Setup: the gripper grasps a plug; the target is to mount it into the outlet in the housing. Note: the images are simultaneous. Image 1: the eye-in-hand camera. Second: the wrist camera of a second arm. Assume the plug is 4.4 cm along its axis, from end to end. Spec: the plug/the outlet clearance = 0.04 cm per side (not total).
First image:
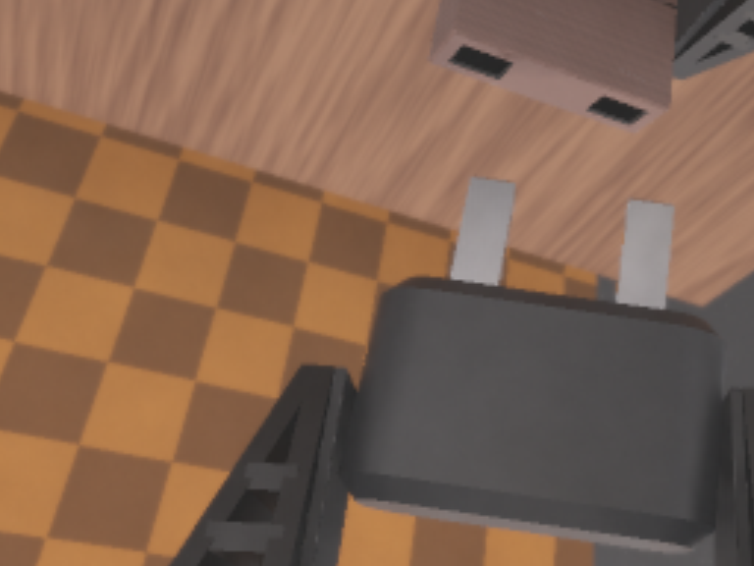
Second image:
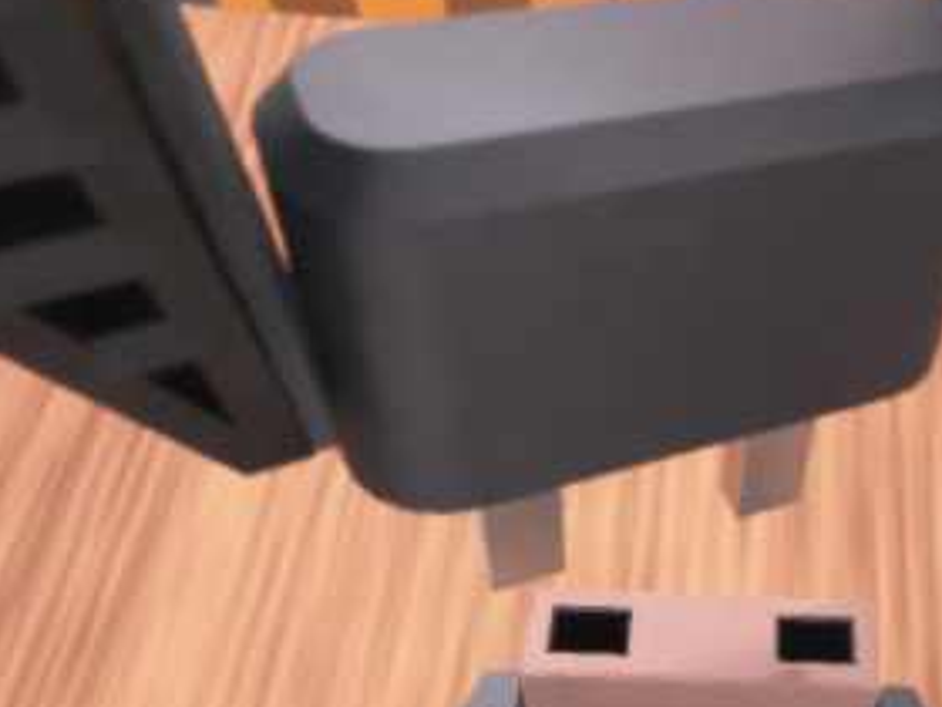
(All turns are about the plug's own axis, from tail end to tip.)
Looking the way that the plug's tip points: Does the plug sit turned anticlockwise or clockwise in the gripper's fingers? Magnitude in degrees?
0°

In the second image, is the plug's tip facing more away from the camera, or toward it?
Away
